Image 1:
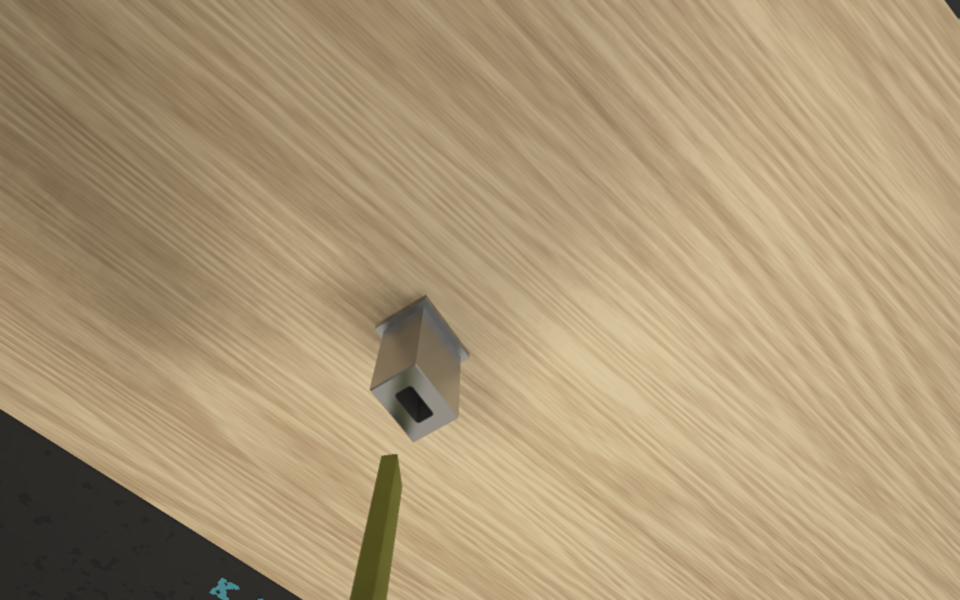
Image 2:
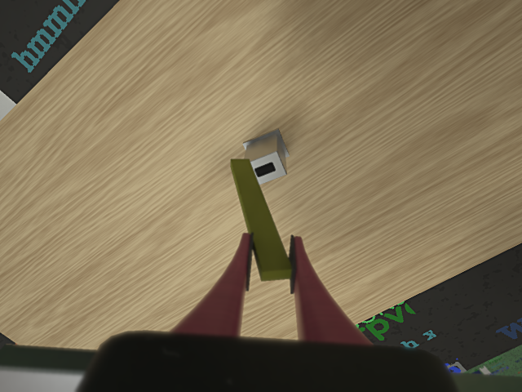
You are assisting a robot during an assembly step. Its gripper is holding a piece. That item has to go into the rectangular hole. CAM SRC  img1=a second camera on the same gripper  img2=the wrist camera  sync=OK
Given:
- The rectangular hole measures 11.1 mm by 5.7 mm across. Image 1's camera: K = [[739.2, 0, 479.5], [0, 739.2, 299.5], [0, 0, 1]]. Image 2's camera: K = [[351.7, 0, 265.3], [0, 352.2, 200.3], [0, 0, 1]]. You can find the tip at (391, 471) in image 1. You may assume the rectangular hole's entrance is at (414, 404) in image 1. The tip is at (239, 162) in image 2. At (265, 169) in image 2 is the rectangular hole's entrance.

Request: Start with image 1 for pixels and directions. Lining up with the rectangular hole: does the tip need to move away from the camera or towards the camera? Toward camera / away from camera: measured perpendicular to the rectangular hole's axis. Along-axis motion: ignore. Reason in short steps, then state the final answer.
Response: Image 1: tip at (391, 471), rectangular hole at (414, 404)
Image 2: tip at (239, 162), rectangular hole at (265, 169)
Let g be the gap along the axis, d the offset away from image 1's camera, and s the offset to the right in image 1
s ≈ -3.3 mm
In image 1 it looks 17.9 mm out along the axis: 0.55 g + 0.84 d + 0.01 s = 17.9
In image 2 it looks -13.2 mm across the axis (right is positive): -0.96 d - 0.28 s = -13.2
Solving: g = 10.1 mm, d = 14.7 mm
Final answer: Towards
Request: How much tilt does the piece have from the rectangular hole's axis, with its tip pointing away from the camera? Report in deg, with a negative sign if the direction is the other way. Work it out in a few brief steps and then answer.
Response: If it were straight, the piece would be seen about 38° from end-on
It's seen about 25° from end-on
Its back end leans 38 - 25 = 13° towards the camera, so its tip points away from the camera
Final answer: 13
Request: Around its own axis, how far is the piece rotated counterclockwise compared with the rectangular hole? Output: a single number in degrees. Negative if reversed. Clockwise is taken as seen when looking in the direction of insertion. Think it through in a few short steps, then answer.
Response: Across its tip, its midline runs from (383, 472) to (400, 470)
Matched to the rectangular hole, that would run from (385, 475) to (398, 467)
So it's rolled about 27° clockwise
Final answer: -27
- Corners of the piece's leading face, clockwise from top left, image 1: (381, 455), (397, 453), (402, 487), (386, 489)
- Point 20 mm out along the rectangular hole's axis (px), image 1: (408, 450)
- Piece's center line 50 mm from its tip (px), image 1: (372, 581)
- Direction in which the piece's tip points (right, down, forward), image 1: [-0.04, -0.21, 0.98]
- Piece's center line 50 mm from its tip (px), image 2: (256, 214)
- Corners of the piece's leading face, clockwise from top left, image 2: (230, 158), (249, 158), (248, 166), (230, 166)
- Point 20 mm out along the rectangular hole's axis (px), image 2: (264, 184)
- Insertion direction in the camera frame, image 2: [0.02, -0.44, 0.90]
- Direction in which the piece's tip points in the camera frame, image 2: [-0.20, -0.50, 0.84]
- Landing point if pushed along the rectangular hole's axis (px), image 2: (241, 155)
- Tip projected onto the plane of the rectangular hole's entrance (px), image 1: (395, 447)
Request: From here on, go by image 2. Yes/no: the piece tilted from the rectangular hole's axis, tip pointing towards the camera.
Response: Yes
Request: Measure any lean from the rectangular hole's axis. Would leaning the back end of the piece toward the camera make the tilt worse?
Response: No
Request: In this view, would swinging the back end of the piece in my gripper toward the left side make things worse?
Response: No
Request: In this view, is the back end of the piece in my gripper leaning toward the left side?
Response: No
